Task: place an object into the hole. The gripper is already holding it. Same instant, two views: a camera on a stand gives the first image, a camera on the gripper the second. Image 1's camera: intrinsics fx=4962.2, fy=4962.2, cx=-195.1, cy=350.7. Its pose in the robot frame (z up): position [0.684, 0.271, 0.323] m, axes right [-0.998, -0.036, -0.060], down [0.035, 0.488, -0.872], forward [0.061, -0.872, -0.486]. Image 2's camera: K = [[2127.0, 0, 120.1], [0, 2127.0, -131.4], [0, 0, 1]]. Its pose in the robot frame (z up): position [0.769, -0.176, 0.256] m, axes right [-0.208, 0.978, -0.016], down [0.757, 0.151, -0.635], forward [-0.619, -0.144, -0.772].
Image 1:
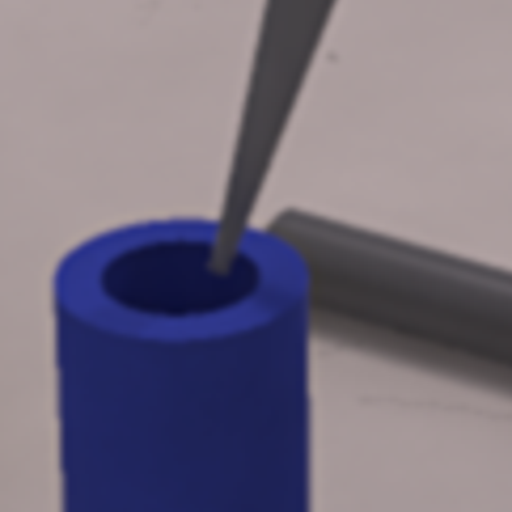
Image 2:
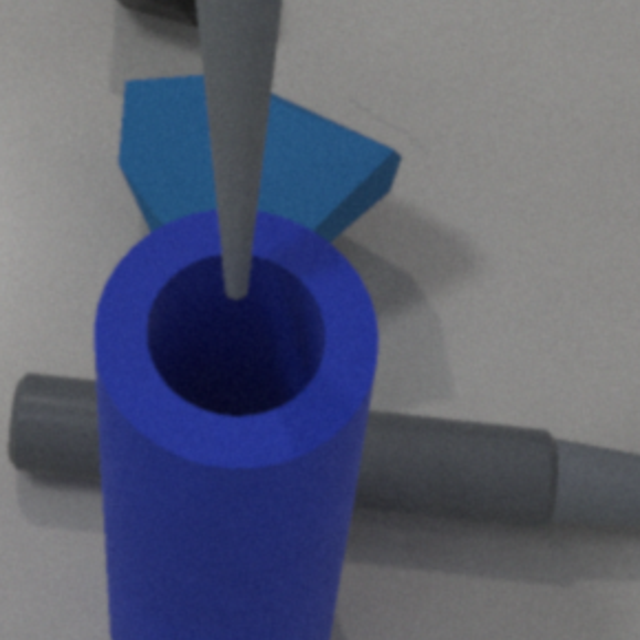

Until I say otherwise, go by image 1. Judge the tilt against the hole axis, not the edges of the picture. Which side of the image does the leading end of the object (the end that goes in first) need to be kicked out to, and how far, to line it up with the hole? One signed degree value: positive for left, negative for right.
-16.6°
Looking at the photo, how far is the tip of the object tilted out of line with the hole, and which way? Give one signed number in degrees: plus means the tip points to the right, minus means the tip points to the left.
-16.6°
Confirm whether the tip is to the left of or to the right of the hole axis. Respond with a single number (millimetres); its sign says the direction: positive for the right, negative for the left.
4.1
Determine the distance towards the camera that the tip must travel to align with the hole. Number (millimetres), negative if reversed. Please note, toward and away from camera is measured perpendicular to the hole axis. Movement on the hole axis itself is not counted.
0.8
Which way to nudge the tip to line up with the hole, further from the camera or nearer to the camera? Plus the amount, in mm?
0.8 mm nearer
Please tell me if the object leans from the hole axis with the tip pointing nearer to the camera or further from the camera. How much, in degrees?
4.5° nearer
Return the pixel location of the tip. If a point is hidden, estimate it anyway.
(219, 269)
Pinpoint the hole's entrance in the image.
(180, 277)
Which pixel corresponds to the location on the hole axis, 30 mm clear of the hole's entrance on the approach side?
(173, 19)
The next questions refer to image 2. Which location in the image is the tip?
(236, 291)
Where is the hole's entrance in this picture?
(235, 332)
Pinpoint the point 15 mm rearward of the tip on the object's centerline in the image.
(237, 171)
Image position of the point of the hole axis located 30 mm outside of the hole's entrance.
(245, 164)
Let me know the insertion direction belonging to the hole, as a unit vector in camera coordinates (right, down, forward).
[0.02, 0.64, 0.77]
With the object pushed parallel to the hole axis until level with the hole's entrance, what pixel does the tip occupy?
(236, 293)
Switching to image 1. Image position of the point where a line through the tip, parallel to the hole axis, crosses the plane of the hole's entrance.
(219, 273)
